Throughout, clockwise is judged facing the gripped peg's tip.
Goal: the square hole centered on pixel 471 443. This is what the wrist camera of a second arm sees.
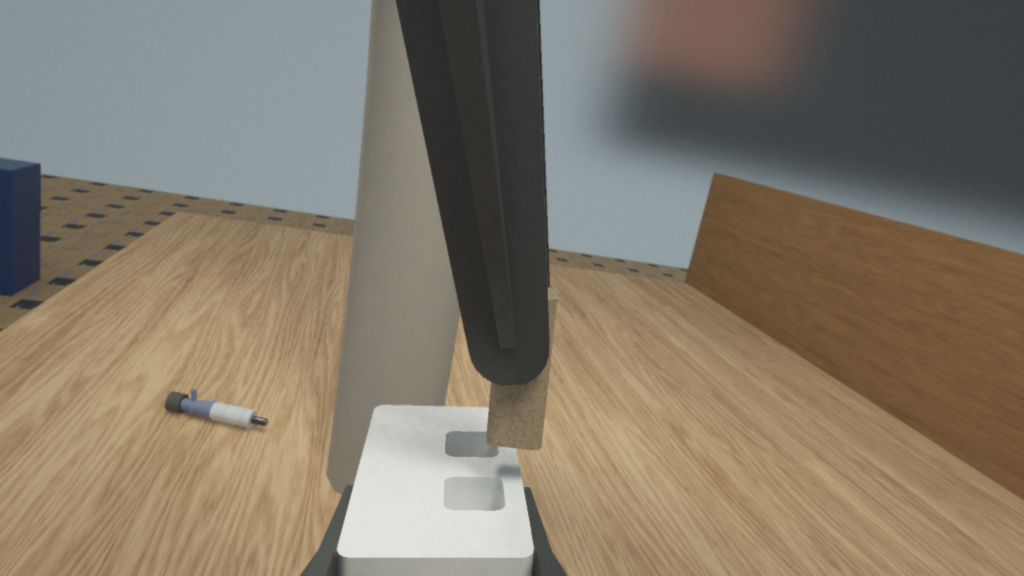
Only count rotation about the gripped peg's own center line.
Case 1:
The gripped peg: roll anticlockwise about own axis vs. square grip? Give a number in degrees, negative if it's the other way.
0
